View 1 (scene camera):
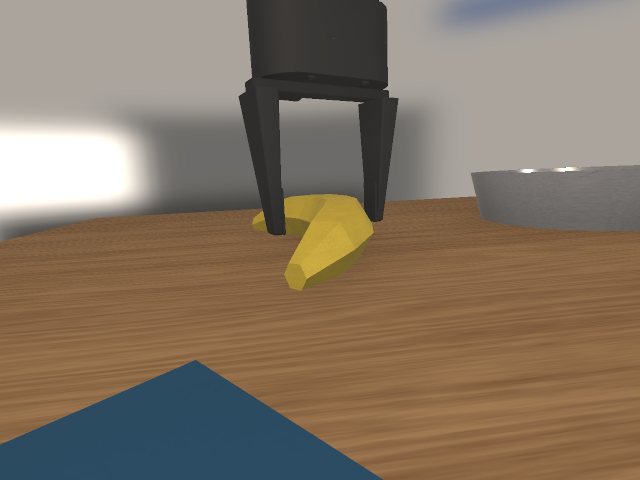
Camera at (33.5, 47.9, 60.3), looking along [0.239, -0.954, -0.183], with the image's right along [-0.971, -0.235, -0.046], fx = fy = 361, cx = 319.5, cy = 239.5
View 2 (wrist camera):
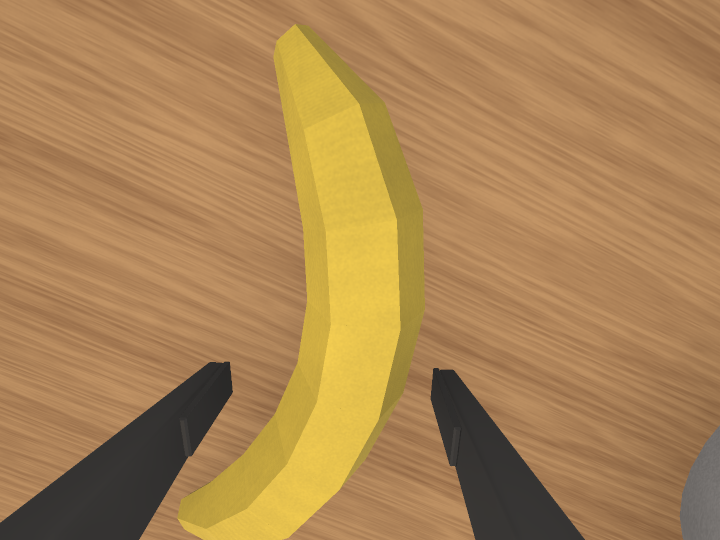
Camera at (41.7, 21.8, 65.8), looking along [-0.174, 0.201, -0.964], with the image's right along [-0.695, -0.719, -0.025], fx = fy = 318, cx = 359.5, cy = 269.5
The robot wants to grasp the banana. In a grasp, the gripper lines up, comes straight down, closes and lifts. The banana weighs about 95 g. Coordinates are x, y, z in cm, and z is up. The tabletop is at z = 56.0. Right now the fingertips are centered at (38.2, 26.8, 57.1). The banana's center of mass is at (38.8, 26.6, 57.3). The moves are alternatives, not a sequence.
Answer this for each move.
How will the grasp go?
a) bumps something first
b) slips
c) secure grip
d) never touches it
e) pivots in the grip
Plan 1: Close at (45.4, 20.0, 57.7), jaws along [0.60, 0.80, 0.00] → d
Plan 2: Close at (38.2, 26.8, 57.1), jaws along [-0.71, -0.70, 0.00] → c
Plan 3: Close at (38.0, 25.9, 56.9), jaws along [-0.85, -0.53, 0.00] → c
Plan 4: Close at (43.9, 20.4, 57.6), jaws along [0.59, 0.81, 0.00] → b
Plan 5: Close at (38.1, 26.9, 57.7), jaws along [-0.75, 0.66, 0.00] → a
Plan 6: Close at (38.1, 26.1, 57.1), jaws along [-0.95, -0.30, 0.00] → c
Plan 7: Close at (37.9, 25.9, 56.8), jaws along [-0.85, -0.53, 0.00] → c
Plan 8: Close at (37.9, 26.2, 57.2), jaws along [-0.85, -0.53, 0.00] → c
